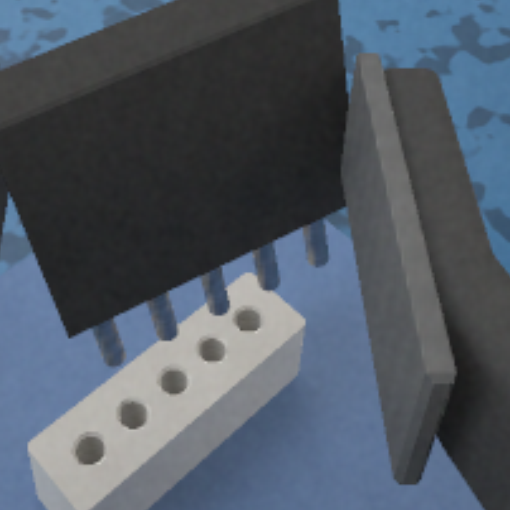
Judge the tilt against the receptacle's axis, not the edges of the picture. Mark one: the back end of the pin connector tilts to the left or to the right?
left
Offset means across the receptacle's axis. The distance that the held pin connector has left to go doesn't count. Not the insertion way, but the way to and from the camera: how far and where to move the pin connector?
0.8 mm closer to the camera
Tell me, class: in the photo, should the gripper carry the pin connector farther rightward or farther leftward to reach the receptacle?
It should carry it farther leftward.
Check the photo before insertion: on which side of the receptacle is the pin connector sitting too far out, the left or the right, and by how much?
The right, 4.0 mm
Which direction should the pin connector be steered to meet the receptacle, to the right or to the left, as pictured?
It should be steered to the left.
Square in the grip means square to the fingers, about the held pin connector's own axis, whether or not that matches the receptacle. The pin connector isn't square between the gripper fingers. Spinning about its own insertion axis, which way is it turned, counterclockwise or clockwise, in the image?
counterclockwise
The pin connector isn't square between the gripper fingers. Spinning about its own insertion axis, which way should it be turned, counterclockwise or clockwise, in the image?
clockwise
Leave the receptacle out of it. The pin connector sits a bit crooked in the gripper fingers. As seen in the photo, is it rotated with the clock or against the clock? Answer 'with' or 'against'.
against
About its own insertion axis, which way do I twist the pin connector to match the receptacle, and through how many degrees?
Counterclockwise, through 17.9 degrees.
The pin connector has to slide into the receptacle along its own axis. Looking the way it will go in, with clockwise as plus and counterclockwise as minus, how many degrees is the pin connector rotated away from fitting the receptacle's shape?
+17.9°
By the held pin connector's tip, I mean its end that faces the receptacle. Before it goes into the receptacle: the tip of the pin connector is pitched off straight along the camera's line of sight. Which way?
Toward the lens
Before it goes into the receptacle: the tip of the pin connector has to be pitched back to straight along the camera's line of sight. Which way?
Away from the lens
